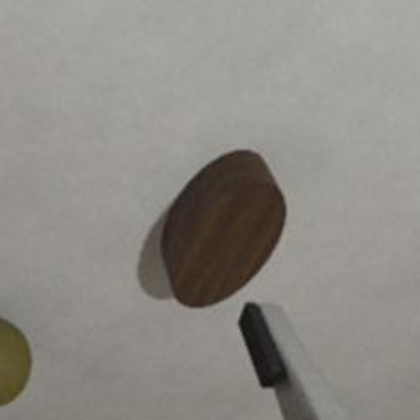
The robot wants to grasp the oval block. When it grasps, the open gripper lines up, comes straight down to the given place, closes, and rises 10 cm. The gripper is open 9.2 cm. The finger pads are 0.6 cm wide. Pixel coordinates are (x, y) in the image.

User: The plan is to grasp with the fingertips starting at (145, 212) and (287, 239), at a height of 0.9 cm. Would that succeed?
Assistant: Yes.
